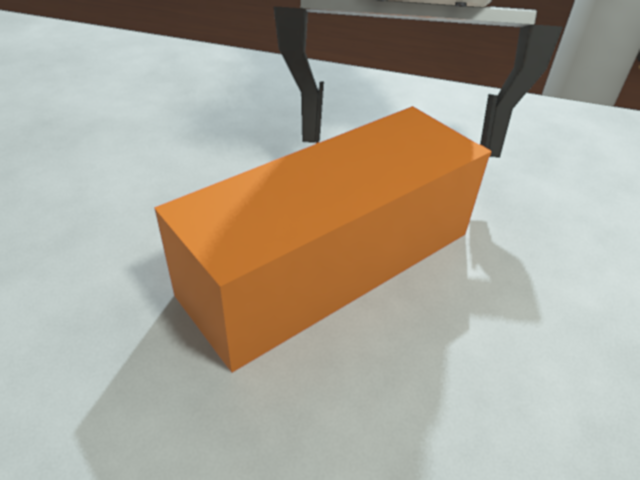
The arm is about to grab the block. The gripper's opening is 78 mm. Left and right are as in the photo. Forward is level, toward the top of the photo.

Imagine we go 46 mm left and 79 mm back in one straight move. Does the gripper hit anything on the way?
Yes.
